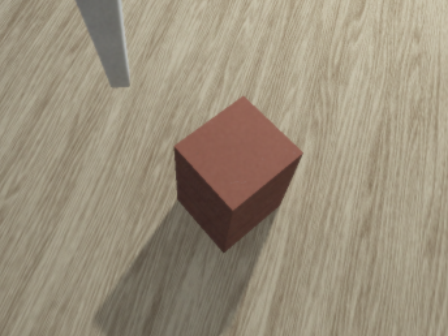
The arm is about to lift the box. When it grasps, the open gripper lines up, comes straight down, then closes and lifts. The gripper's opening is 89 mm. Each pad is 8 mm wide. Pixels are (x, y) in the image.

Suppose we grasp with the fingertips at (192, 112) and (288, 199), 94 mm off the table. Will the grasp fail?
No
